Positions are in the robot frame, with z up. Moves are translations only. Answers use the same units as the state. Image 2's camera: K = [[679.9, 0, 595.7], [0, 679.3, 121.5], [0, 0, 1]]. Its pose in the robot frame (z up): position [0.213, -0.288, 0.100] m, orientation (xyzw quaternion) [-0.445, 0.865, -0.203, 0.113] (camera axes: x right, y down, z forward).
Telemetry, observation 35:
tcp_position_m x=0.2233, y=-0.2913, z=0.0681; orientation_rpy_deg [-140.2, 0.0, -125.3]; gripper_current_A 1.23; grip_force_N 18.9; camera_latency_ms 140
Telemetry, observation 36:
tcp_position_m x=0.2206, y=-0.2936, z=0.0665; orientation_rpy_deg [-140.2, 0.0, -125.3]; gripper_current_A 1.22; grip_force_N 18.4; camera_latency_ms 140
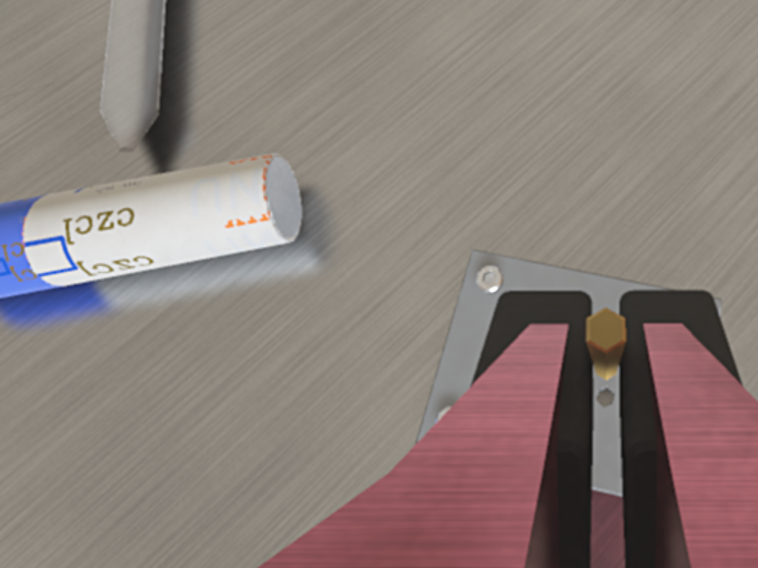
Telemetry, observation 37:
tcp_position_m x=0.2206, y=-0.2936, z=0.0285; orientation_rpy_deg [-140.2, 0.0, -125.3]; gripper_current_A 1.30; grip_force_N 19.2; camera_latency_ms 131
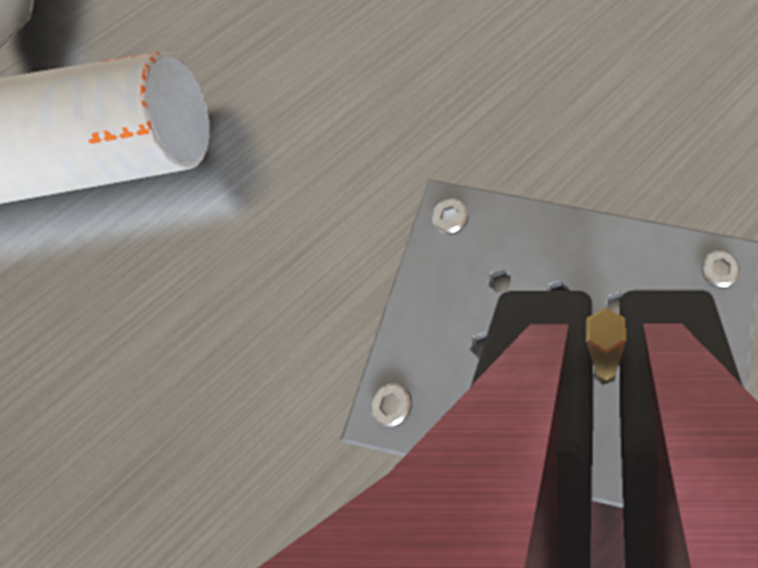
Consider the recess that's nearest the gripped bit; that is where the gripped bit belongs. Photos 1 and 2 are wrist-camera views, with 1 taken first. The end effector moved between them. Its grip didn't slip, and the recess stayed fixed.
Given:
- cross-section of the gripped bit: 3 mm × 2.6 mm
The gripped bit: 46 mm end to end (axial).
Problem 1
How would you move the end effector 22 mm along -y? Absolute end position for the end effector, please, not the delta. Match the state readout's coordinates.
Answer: x=0.2206, y=-0.3156, z=0.0285

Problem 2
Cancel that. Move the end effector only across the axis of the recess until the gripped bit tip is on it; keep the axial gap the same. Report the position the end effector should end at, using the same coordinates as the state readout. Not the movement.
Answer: x=0.2207, y=-0.2935, z=0.0285

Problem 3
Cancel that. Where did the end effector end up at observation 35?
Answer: x=0.2233, y=-0.2913, z=0.0681
